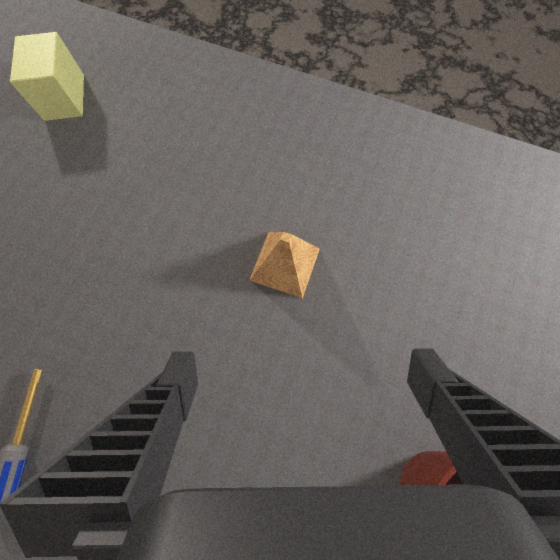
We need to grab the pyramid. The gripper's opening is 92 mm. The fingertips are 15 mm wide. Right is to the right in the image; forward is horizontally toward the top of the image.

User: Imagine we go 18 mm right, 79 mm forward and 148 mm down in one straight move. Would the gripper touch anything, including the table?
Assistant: Yes
